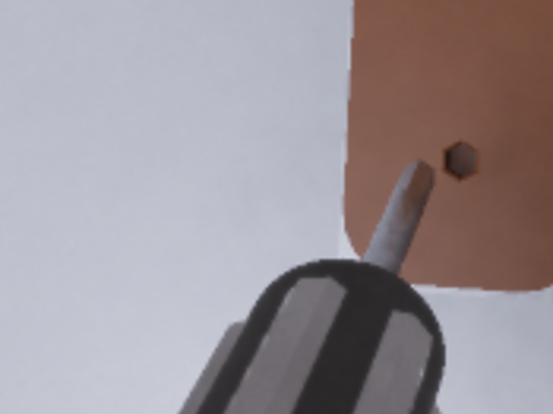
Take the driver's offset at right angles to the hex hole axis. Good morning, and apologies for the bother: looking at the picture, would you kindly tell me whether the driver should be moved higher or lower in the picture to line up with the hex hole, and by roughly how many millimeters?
Higher, by 1.0 mm
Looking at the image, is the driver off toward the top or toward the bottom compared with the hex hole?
It's off toward the bottom of the image.
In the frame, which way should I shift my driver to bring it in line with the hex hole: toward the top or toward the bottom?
top
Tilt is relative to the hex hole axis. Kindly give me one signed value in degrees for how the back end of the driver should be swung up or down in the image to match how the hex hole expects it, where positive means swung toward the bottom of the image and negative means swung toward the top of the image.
-18°
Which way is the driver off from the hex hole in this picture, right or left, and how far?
Left, 2.1 mm
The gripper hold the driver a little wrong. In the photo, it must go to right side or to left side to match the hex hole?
Right side
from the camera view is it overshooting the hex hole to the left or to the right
to the left
